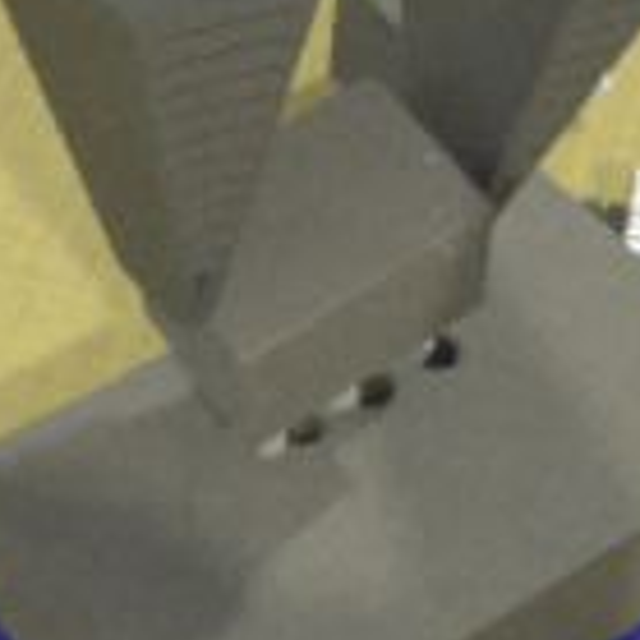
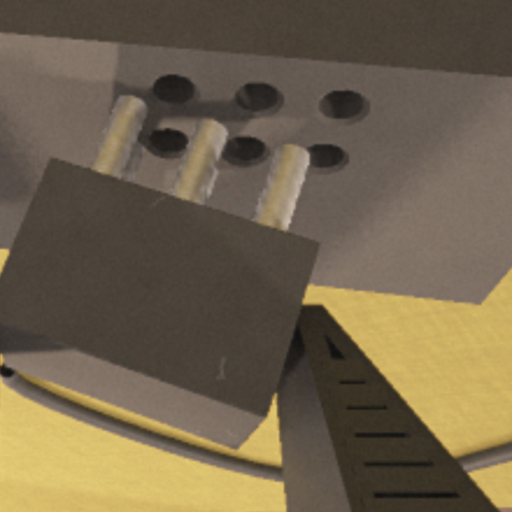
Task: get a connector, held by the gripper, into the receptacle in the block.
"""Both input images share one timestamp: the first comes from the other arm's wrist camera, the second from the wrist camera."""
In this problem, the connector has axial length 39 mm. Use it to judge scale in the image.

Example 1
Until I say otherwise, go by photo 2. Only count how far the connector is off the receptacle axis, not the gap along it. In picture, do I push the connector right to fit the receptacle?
Yes
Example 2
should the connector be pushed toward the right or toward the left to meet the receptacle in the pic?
toward the right
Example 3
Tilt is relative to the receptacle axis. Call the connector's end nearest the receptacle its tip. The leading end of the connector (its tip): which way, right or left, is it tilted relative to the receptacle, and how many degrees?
Right, 13°
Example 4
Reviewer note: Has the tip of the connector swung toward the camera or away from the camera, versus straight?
The tip has swung 7° toward the camera.
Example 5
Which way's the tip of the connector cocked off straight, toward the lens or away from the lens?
Toward
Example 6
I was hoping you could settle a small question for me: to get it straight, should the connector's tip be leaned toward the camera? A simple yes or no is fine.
No
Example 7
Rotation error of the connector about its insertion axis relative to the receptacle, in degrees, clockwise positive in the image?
+2
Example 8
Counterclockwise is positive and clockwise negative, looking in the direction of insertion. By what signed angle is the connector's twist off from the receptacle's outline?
-2°
